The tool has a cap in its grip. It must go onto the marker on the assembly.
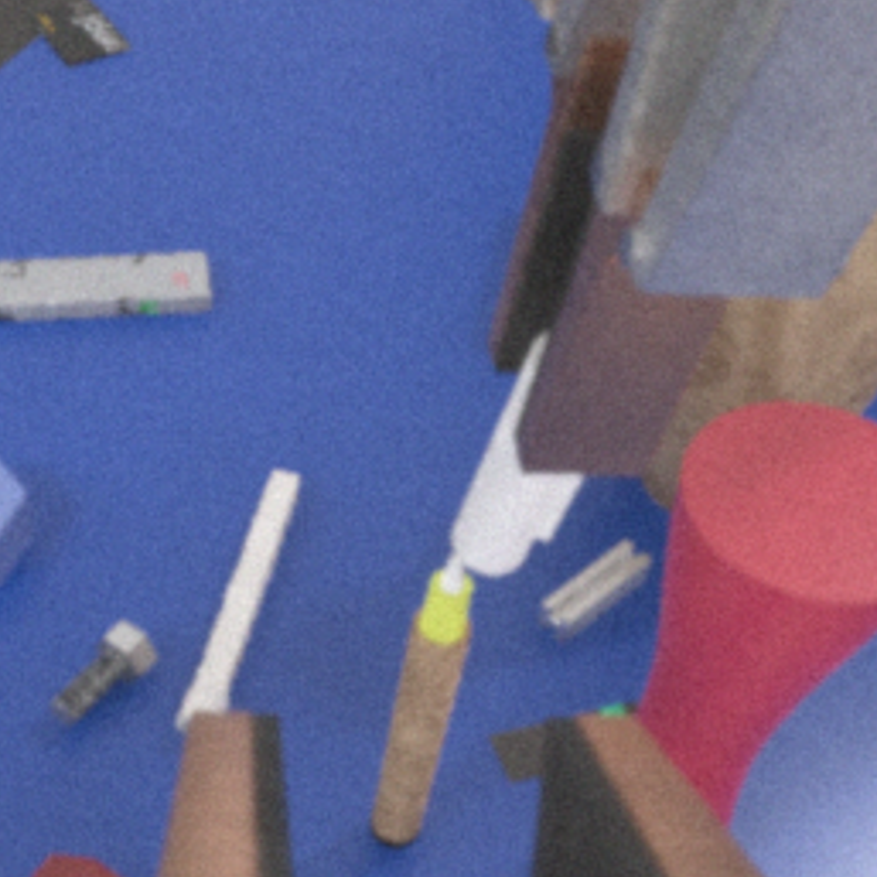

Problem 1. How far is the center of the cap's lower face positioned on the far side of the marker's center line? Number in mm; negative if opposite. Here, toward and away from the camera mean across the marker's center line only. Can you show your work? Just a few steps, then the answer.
Leading end at (488, 542), marker at (458, 555)
Gap along the axis ≈ 2.8 mm
Pushed straight on, it lands at (486, 553)
Its miss has a component of 8.5 px farther from the camera
Scale that way ≈ 4.17 px/mm
Offset = 8.5 / 4.17 = 2.0 mm
Answer: 2.0
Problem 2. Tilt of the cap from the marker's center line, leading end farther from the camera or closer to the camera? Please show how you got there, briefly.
Leading end at (488, 542)
20 mm back along its center line: (519, 478)
If it were straight, that would be at (509, 462)
The difference has a component of 11.6 px closer to the camera
At about 4.3 px/mm, that's 11.6 / 4.3 = 2.7 mm
Its rear end leans asin(2.7 / 20) = 8° that way, so its leading end points farther from the camera
Answer: farther
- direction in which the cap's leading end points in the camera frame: [-0.11, 0.40, 0.91]
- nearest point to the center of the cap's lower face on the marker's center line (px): (461, 545)
